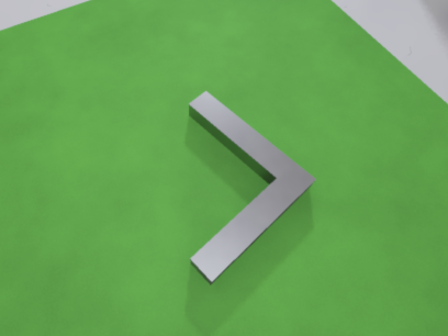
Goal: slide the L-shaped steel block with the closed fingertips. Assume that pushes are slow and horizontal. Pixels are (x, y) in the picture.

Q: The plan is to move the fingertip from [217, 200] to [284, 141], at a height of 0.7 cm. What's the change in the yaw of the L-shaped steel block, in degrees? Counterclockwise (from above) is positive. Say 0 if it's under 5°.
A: 0
